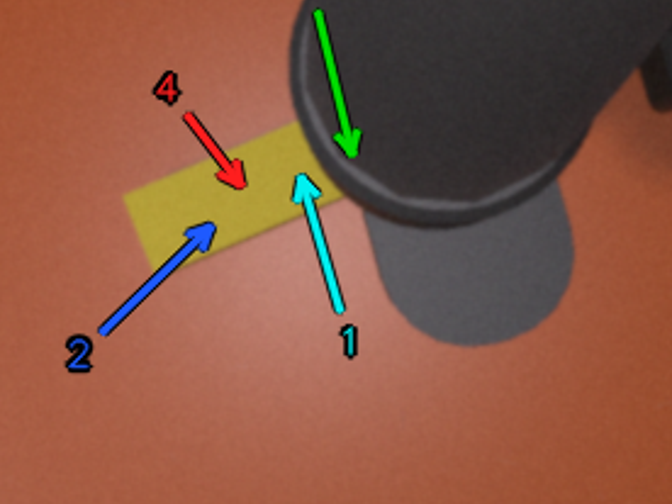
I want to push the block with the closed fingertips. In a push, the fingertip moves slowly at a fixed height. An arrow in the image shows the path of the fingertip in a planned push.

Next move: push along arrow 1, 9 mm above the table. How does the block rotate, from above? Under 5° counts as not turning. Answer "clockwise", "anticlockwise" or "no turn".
anticlockwise

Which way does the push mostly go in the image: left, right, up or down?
up
